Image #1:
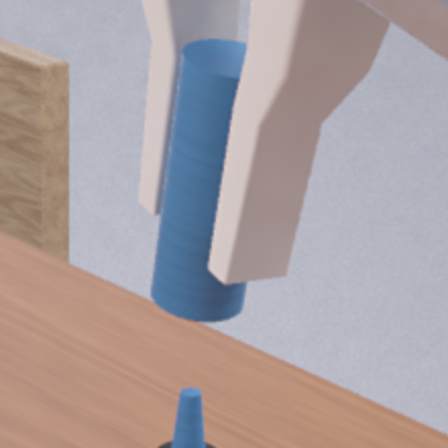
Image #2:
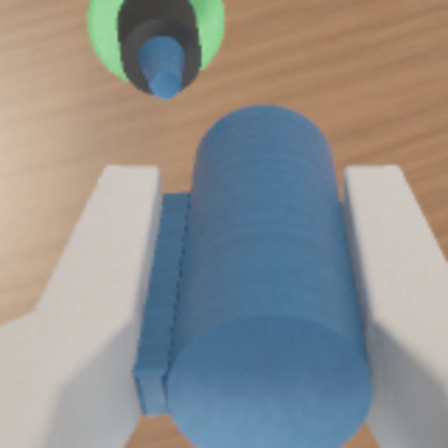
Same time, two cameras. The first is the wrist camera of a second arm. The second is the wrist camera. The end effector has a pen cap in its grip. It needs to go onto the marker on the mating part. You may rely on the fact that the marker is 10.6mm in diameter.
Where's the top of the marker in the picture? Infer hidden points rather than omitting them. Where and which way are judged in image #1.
(190, 391)

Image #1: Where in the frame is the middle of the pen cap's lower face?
(196, 300)

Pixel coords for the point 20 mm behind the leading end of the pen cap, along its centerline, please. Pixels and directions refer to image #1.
(215, 174)

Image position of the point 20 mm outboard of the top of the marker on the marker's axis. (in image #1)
(196, 261)

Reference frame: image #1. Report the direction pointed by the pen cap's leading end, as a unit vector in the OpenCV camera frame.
[-0.16, 0.78, 0.61]

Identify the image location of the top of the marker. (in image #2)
(165, 85)

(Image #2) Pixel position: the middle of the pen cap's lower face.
(263, 167)

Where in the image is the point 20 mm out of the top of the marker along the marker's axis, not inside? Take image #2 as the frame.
(176, 158)

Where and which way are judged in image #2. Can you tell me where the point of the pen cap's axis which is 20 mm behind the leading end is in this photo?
(266, 271)

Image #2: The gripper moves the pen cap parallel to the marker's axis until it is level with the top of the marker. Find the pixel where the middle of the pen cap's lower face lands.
(251, 131)

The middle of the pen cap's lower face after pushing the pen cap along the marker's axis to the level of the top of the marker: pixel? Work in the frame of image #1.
(194, 361)

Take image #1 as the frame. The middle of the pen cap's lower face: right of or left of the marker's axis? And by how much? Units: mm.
0 mm

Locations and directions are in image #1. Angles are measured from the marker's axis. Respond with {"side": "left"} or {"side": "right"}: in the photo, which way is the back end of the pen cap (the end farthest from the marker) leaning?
{"side": "right"}

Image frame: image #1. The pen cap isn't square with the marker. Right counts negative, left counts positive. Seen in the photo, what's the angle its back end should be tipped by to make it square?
5.6°

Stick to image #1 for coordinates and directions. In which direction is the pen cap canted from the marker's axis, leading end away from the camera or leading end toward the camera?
away

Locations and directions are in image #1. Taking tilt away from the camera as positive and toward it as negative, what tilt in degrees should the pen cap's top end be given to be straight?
+5.4°

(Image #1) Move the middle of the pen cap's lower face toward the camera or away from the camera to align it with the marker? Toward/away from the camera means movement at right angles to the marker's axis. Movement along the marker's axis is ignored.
toward

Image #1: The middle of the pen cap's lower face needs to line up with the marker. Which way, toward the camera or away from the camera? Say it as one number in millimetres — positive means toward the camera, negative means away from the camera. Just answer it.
11
